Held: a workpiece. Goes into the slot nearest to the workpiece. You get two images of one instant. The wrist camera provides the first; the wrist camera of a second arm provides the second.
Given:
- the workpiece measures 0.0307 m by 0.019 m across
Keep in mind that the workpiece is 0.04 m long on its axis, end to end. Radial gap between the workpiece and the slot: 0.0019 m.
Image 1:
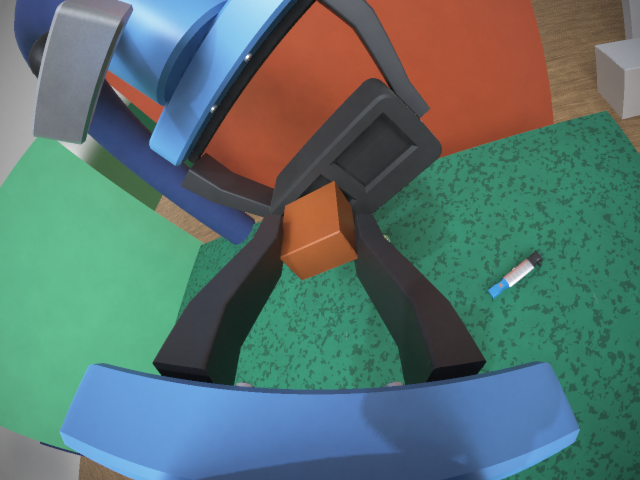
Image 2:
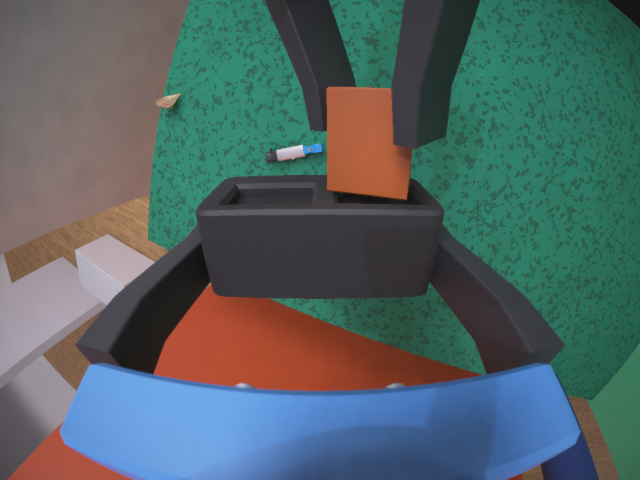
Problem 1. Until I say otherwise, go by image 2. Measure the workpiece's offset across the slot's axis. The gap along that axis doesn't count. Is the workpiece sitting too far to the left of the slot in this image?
Yes
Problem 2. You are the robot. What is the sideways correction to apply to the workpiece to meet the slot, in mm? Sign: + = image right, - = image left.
+3.5 mm
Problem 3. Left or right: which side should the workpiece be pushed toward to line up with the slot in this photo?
right
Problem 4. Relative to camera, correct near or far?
Far
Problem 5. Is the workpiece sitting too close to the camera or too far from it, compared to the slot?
Too close
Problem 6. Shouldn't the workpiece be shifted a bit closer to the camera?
No
